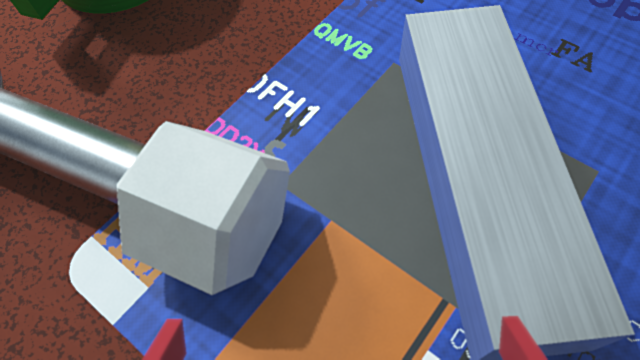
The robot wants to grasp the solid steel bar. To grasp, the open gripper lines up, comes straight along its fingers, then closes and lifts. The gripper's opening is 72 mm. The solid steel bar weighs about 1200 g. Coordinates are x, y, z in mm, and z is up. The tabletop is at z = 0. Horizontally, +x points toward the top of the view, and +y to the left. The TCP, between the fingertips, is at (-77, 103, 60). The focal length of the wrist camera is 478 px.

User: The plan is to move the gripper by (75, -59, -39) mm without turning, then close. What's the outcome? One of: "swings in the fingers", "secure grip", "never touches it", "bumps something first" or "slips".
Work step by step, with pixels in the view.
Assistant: Open fingertips: (397, 149) and (594, 145)
Their height above the table: 22 mm
Way in: clear.
The fingers overlap it by 13 mm from their tips.
Width at the pads: 42 mm
Once gripped, the pads press on it about 5° from head-on.
Weight: about 1200 g
Center of mass: (487, 162)
The pads can hold that.
Answer: secure grip
